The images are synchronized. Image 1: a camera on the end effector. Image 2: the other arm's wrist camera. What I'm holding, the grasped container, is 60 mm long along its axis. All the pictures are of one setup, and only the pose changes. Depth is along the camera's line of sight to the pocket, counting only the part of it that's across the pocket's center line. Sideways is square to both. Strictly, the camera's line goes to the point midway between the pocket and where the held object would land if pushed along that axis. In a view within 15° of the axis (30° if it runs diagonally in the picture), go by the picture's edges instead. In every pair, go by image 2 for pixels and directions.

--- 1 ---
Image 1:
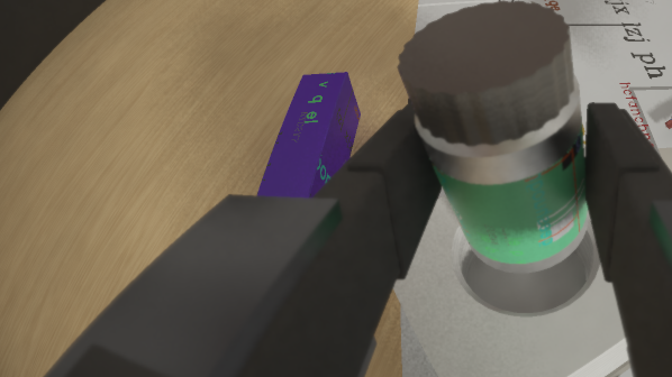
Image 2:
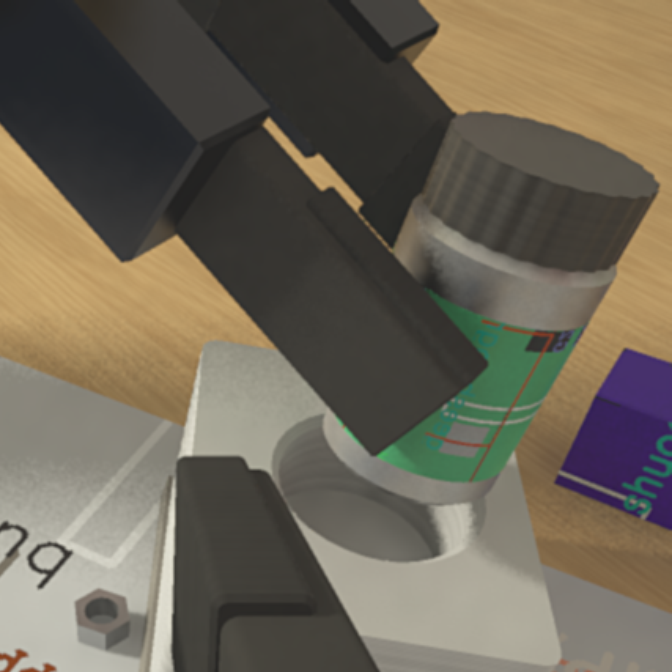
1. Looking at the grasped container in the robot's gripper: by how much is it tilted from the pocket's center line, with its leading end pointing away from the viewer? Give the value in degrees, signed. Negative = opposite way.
-8
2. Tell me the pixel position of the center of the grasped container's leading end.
(404, 455)
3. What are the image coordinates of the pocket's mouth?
(378, 481)

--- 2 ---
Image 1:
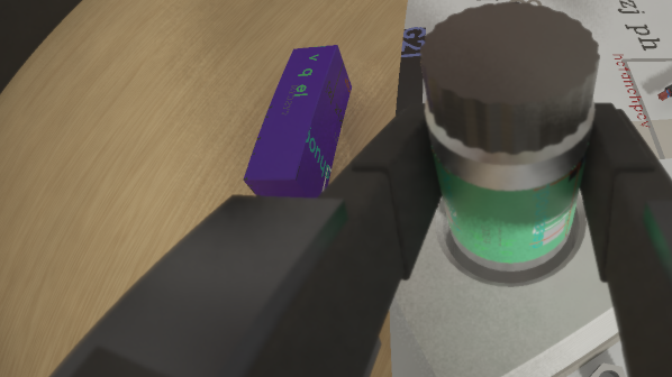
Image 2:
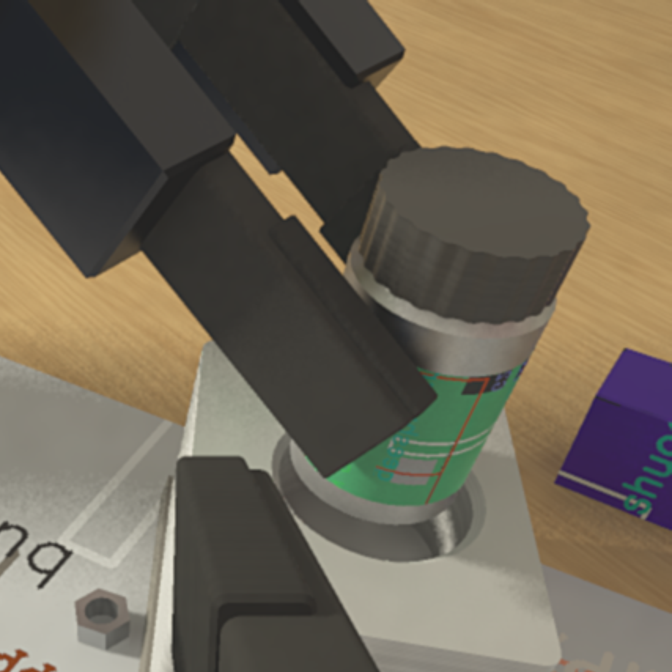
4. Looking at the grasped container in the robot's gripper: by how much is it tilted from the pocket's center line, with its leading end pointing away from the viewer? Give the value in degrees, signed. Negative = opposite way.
2
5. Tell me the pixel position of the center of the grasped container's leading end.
(372, 467)
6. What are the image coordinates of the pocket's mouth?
(378, 481)
